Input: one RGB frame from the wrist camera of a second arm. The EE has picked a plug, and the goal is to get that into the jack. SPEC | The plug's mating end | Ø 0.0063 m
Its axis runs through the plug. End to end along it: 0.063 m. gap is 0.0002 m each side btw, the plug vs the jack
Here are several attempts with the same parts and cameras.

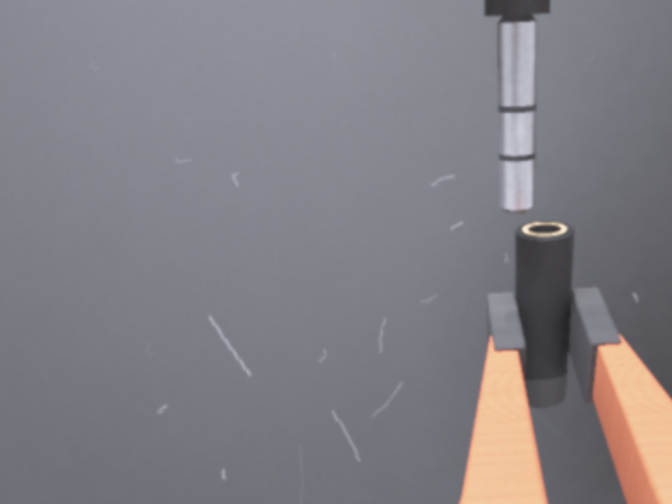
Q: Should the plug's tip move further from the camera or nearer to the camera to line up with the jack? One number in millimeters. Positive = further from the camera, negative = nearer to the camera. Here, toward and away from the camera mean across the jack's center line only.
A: 8.0
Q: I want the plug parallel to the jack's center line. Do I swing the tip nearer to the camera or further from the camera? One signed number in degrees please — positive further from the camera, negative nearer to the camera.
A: 0.0
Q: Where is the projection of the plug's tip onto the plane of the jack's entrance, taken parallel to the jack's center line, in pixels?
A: (517, 242)
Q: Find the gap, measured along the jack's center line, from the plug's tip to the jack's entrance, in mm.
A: 5.9

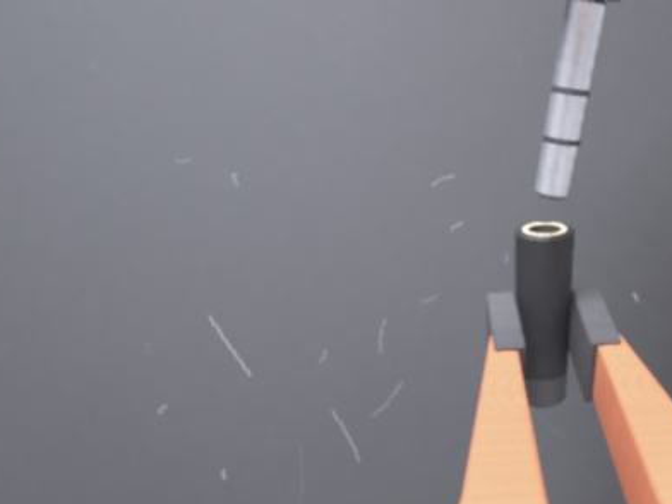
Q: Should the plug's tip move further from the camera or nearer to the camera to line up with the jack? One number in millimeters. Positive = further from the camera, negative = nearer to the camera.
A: 9.0
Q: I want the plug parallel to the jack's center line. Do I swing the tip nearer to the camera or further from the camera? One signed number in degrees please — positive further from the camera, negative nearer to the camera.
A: 3.6
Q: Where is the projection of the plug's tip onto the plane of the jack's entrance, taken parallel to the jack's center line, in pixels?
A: (550, 243)
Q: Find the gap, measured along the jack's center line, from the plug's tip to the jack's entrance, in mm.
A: 8.3

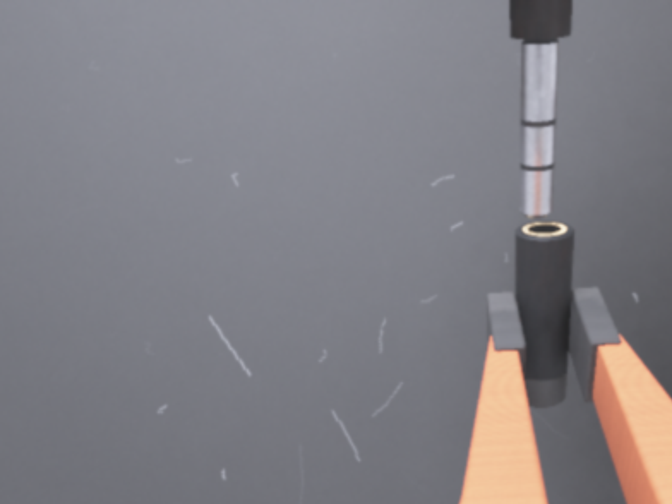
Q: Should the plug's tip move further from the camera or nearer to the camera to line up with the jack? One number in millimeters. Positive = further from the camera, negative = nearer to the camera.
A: -0.1
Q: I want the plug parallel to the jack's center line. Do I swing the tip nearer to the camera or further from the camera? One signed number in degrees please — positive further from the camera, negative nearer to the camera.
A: -3.8
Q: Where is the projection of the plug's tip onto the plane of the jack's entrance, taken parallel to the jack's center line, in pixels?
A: (535, 229)
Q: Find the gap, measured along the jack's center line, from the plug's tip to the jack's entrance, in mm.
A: 2.9

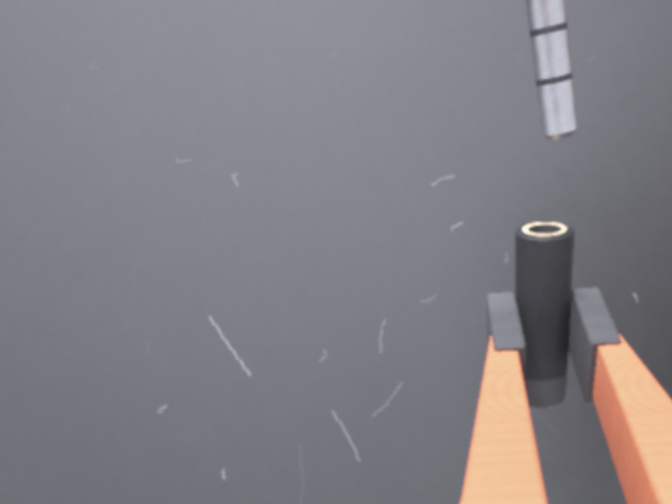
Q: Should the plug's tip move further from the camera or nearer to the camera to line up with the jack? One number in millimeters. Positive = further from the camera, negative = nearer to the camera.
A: -0.8
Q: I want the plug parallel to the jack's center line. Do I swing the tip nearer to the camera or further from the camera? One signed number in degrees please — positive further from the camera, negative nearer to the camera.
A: 0.7
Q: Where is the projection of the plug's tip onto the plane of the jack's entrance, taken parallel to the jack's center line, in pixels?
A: (557, 227)
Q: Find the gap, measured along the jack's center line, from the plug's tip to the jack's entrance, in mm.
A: 16.7

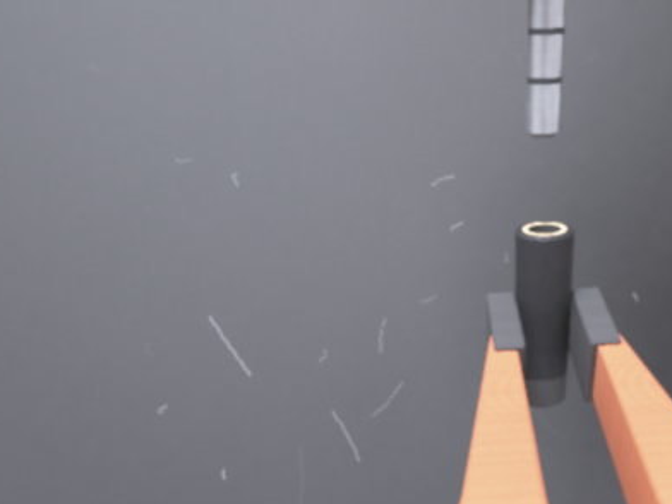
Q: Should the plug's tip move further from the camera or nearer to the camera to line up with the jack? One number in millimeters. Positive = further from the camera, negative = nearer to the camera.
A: -4.4
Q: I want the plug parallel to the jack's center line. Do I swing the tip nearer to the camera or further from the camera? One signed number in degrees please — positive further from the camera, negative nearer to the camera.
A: -1.2
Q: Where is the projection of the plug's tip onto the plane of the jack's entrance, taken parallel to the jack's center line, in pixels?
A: (541, 222)
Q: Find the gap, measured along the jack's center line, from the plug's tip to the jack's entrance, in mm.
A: 16.3

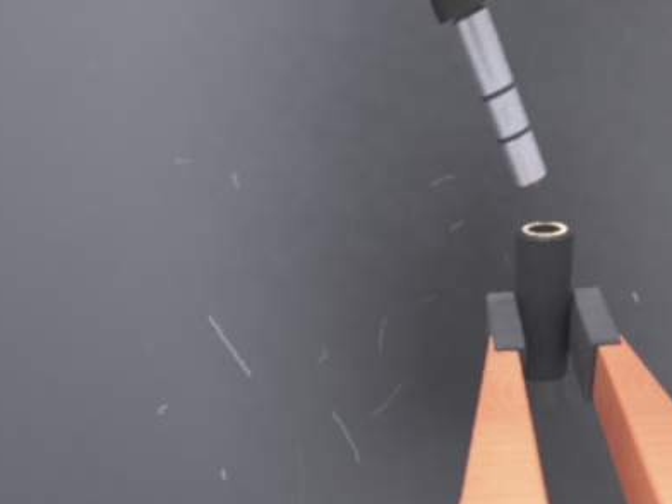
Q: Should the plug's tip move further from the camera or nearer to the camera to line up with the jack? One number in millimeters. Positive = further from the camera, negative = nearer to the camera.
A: 0.9
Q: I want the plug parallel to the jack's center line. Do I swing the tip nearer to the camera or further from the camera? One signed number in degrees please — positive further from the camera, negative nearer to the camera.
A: -2.9
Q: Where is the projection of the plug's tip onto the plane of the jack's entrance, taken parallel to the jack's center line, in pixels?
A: (531, 230)
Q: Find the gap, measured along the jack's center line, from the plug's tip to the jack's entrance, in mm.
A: 9.0
